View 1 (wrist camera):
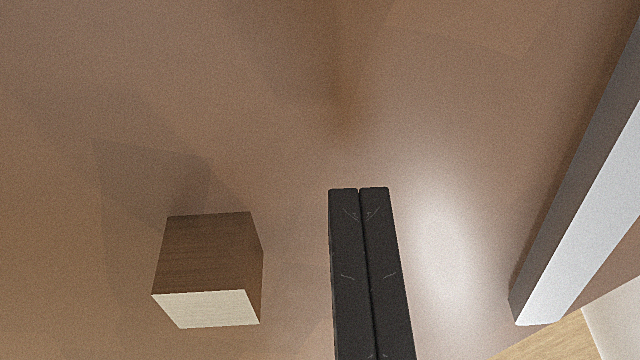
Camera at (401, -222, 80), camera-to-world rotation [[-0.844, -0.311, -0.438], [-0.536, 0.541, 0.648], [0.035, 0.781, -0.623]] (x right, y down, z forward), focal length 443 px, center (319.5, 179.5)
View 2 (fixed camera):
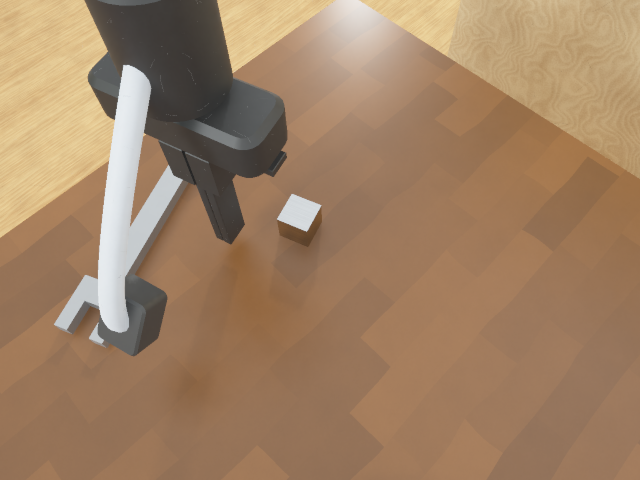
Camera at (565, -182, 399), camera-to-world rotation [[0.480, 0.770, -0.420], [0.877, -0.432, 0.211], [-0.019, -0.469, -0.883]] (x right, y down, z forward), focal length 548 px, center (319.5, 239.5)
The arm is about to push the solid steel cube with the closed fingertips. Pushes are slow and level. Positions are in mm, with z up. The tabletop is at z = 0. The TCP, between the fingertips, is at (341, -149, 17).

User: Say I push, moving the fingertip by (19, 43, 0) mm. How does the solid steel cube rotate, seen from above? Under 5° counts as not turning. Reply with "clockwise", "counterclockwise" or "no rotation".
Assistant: counterclockwise

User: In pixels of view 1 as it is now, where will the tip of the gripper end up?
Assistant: (219, 266)

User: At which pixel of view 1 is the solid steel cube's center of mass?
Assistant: (214, 270)

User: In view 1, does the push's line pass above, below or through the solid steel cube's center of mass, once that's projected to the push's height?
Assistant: Above it

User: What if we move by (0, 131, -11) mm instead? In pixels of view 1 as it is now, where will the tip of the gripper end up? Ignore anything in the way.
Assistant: (186, 334)
